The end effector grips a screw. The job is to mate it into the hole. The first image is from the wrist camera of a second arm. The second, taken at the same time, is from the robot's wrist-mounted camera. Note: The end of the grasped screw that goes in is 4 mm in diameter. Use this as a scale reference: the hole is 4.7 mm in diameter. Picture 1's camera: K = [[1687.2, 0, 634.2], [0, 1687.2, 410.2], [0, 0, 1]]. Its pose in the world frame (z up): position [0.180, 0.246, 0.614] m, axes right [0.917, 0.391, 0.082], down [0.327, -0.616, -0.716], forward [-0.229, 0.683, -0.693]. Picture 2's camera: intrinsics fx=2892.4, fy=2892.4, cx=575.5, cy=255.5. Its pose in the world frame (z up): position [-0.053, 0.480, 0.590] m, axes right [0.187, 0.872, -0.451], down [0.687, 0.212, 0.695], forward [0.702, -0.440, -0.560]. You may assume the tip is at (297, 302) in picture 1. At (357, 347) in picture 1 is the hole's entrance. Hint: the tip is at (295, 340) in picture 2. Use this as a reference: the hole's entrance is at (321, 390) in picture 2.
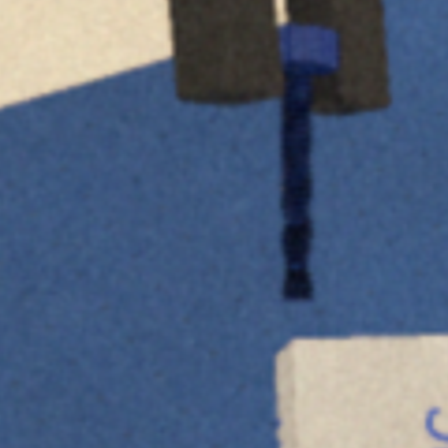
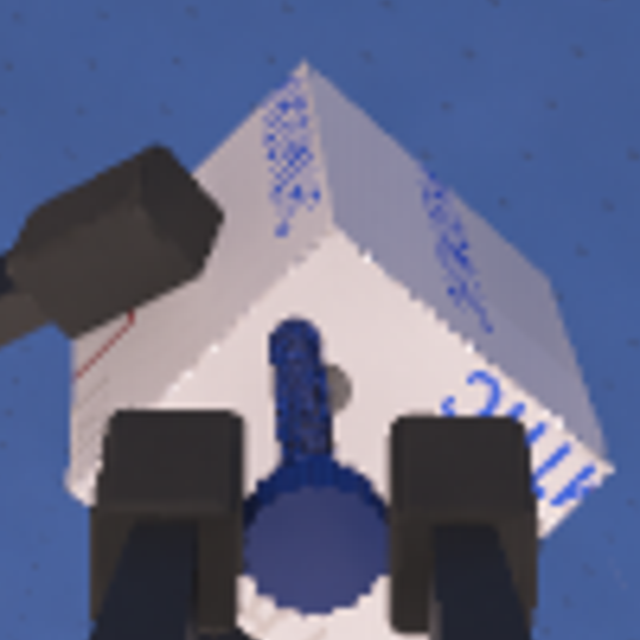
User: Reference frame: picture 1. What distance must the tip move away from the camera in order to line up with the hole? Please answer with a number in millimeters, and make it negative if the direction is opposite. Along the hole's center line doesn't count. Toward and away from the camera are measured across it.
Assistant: -2.6
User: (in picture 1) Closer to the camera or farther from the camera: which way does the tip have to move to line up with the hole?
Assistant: closer
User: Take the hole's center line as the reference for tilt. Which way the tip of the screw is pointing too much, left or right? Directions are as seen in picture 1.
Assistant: It points too much to the left.
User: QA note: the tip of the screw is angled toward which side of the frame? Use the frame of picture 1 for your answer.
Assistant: Left
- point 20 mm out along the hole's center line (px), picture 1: (350, 172)
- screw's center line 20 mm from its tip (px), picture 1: (296, 127)
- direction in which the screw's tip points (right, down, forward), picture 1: [0.01, 1.00, 0.02]
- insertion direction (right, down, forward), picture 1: [0.04, 1.00, -0.01]
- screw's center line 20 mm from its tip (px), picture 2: (308, 470)
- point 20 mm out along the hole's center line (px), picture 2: (338, 509)
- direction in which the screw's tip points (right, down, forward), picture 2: [-0.13, -0.41, 0.90]
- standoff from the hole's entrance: 5.6 mm
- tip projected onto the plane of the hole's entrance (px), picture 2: (291, 310)
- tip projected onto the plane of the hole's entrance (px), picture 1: (299, 350)
